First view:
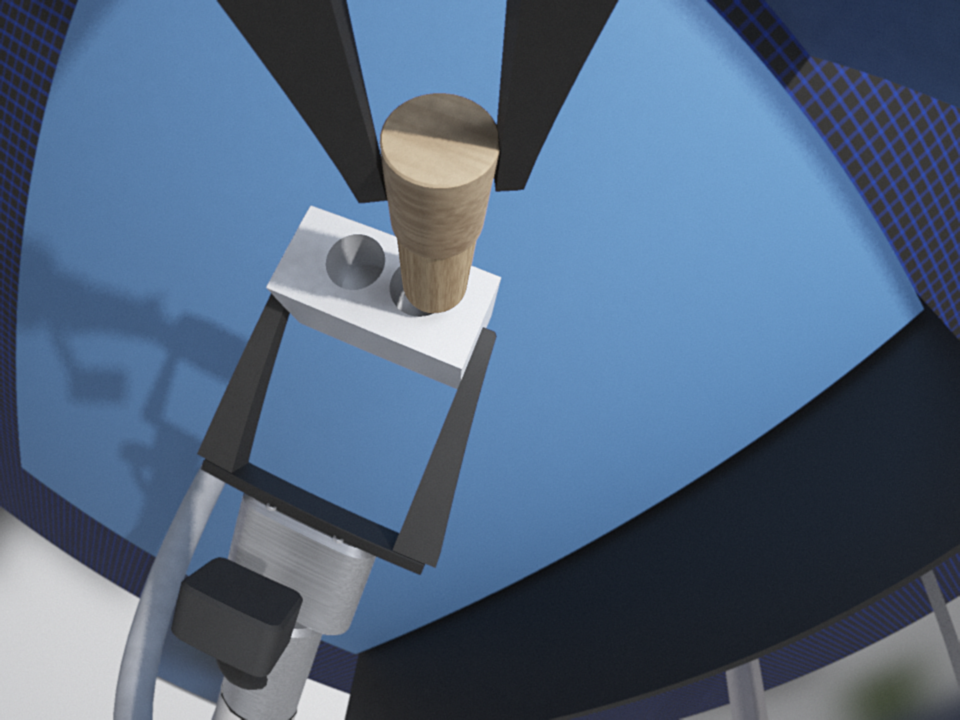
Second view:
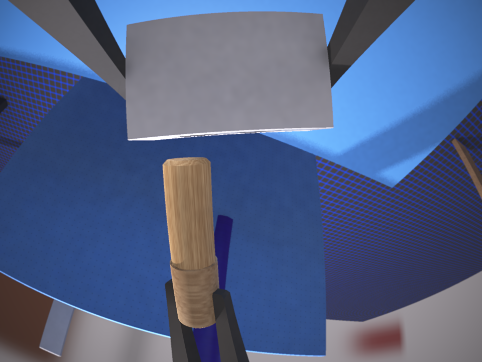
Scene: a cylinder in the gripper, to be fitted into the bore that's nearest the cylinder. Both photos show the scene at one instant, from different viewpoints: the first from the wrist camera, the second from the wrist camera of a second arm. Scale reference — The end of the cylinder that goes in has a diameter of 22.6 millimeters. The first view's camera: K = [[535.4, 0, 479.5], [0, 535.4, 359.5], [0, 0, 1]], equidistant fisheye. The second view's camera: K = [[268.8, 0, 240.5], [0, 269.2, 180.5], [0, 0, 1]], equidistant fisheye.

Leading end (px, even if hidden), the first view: x=435, y=284
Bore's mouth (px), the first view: x=420, y=286
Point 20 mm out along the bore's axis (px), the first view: x=417, y=266
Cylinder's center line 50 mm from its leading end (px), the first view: x=437, y=219
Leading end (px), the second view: x=186, y=159
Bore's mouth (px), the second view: x=198, y=135
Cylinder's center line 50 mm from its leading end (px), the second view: x=193, y=257
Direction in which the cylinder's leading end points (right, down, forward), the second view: [-0.02, -0.99, -0.17]
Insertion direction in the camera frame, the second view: [-0.06, -0.99, -0.15]
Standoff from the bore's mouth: 10.5 mm
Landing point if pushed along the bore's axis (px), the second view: x=184, y=136
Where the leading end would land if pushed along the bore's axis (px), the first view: x=435, y=294

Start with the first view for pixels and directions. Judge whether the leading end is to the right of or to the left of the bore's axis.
Right

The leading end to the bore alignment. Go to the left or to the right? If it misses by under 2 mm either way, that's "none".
Left

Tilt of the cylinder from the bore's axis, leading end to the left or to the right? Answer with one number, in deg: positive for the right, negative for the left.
-2

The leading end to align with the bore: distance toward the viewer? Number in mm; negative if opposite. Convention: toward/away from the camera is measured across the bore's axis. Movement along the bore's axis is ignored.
-3.6
